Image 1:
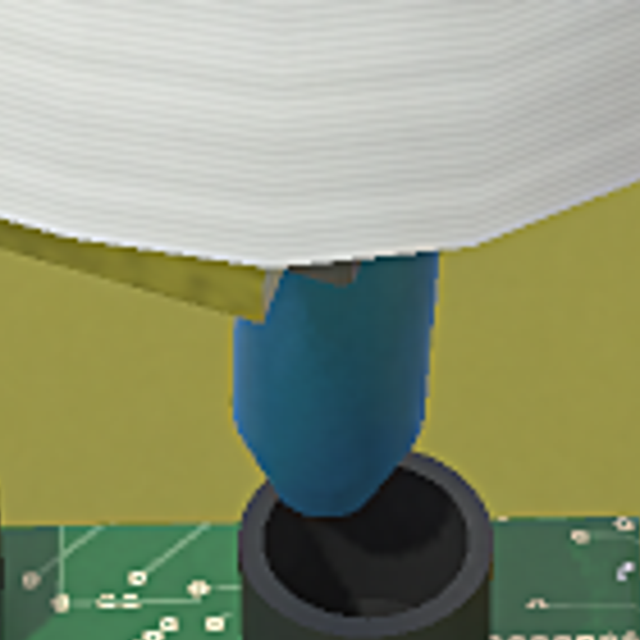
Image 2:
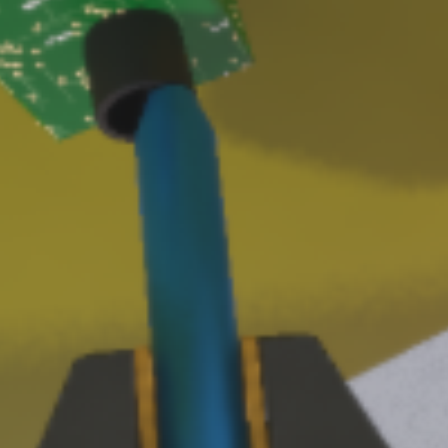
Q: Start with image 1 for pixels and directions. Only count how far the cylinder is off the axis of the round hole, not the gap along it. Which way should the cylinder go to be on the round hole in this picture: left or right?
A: right
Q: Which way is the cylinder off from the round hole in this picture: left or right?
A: left
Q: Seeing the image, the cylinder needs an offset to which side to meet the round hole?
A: The right
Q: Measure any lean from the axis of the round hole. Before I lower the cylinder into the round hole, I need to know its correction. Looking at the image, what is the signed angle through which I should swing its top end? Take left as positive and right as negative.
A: 3°
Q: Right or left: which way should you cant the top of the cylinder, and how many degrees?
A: Left, 3 degrees
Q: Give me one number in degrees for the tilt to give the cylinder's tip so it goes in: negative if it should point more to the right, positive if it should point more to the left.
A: -3°
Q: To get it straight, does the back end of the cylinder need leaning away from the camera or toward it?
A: Away from the camera
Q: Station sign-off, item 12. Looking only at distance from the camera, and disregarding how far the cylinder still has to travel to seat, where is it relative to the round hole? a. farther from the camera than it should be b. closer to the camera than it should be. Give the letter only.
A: a
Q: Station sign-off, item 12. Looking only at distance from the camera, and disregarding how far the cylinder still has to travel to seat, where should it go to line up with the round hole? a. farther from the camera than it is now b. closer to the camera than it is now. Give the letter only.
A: b
